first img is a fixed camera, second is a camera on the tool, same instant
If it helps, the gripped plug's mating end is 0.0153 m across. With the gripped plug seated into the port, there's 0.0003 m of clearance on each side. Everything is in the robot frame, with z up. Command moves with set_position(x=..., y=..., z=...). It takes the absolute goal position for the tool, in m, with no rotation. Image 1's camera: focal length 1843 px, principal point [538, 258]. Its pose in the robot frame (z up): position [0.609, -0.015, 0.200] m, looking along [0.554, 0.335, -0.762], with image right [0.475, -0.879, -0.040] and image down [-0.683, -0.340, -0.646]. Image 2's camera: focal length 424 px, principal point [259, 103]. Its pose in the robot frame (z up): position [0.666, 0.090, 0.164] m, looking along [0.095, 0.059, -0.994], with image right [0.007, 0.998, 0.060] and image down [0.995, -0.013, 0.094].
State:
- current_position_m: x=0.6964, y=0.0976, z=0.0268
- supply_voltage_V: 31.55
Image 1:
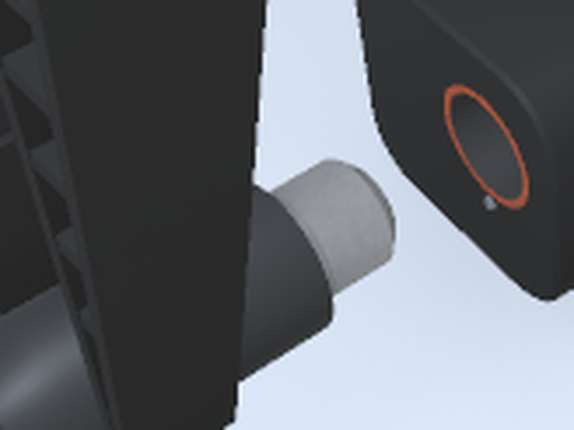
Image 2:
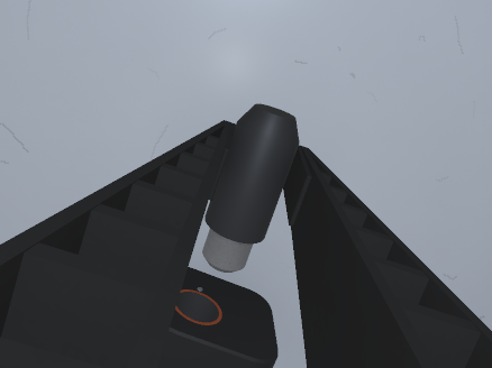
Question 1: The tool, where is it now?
x=0.6964, y=0.0976, z=0.0268
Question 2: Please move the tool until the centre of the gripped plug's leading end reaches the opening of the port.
set_position(x=0.7113, y=0.0890, z=0.0271)
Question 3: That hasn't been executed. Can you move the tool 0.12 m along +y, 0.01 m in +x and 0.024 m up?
set_position(x=0.7064, y=0.2176, z=0.0508)
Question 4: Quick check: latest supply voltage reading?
31.55 V
